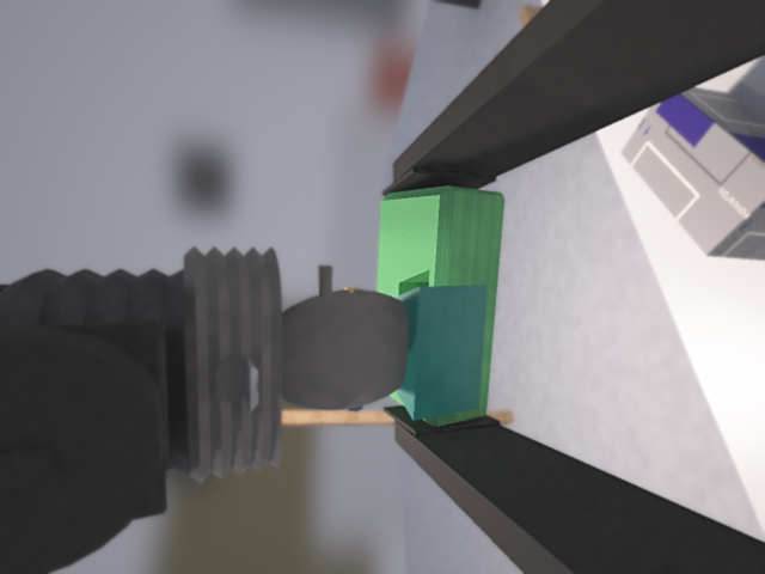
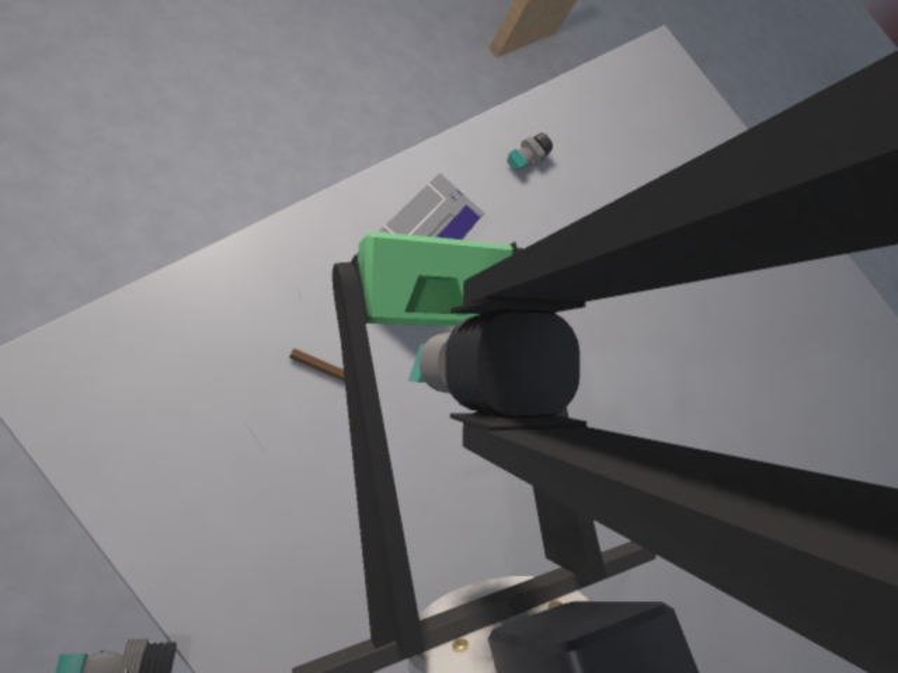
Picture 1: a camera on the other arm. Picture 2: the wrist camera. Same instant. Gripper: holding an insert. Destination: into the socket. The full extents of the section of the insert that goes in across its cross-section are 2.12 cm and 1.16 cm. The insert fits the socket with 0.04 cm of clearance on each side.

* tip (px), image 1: x=464, y=339
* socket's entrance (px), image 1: x=411, y=314
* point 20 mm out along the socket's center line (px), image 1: x=329, y=319
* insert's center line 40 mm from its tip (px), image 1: x=225, y=361
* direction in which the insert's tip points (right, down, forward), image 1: [0.91, -0.03, 0.42]
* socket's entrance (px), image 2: x=437, y=294
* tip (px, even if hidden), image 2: x=438, y=362
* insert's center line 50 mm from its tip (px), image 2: x=506, y=363
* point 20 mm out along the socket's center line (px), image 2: x=459, y=290
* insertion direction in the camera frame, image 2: [-0.34, -0.02, 0.94]
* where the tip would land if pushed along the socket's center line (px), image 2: x=435, y=362
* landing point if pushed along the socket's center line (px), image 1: x=476, y=337

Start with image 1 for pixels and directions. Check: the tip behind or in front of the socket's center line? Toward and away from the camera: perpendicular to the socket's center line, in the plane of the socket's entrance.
in front

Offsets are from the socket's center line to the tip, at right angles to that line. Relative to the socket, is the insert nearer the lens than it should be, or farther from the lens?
Nearer

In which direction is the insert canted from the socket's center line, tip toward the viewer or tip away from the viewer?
toward
